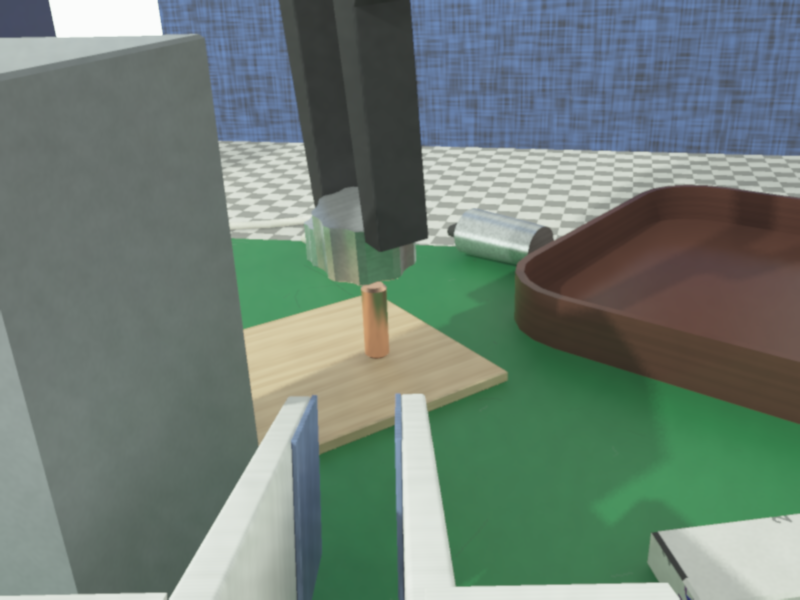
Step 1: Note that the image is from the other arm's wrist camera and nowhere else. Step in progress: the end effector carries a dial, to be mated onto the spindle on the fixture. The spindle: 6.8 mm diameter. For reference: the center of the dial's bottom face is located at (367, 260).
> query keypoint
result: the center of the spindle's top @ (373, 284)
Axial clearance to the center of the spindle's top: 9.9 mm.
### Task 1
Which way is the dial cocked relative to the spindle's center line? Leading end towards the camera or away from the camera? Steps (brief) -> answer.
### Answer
Leading end at (367, 260)
10 mm back along its center line: (364, 224)
If it were straight, that would be at (365, 221)
The difference has a component of 2.1 px towards the camera
At about 1.27 px/mm, that's 2.1 / 1.27 = 1.7 mm
Its top leans asin(1.7 / 10) = 10° that way, so its leading end points away from the camera
Final answer: away
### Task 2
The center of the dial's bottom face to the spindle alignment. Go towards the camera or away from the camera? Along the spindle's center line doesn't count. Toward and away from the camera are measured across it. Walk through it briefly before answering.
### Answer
Leading end at (367, 260), spindle at (373, 284)
Gap along the axis ≈ 9.9 mm
Pushed straight on, it lands at (369, 296)
Its miss has a component of 11.6 px towards the camera
Scale that way ≈ 1.51 px/mm
Offset = 11.6 / 1.51 = 7.7 mm
Final answer: away
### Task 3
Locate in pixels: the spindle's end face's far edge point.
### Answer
(373, 281)
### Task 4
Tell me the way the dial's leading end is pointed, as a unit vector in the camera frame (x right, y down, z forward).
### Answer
[0.05, 0.83, 0.55]
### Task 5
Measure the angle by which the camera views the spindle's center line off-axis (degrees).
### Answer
67
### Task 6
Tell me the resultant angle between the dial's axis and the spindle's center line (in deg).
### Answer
10
